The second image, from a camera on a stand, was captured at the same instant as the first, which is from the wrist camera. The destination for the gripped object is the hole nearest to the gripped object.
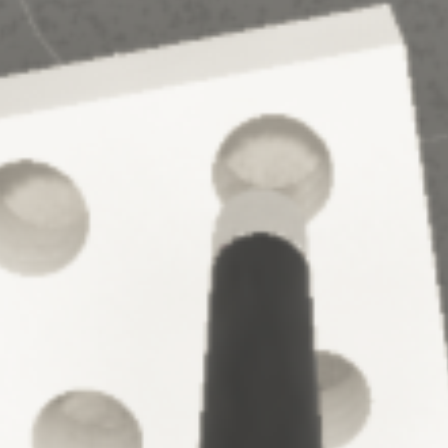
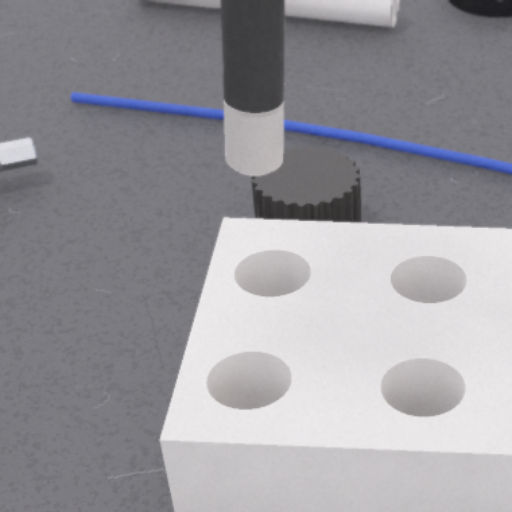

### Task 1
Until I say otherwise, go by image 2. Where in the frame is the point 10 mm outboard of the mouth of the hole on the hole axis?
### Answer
(269, 236)
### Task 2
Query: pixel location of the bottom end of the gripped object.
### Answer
(254, 162)
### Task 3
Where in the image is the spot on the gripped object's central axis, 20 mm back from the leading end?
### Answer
(253, 73)
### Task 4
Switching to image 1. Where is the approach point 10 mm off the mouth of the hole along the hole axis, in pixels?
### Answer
(273, 195)
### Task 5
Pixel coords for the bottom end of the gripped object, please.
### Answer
(260, 231)
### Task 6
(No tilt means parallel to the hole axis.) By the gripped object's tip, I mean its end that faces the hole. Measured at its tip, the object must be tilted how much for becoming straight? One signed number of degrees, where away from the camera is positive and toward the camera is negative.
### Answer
+4°
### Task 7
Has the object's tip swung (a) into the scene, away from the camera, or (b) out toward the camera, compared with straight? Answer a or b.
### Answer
b
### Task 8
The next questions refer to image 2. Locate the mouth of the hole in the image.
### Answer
(272, 272)
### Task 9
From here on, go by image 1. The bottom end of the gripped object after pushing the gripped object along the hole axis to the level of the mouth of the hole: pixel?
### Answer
(260, 167)
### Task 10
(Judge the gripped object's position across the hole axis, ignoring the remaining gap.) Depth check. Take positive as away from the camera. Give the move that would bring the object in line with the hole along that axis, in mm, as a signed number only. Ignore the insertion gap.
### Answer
+1.1
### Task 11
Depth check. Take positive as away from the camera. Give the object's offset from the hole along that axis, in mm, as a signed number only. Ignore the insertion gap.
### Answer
-1.1
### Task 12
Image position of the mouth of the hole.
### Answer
(273, 175)
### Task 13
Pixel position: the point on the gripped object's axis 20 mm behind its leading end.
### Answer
(260, 299)
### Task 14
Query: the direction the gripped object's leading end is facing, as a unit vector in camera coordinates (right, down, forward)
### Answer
[0.00, -0.54, 0.84]
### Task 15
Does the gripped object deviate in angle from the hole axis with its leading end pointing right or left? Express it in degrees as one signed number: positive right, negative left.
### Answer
0
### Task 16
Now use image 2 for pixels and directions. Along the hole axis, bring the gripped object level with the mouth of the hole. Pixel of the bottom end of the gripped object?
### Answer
(265, 276)
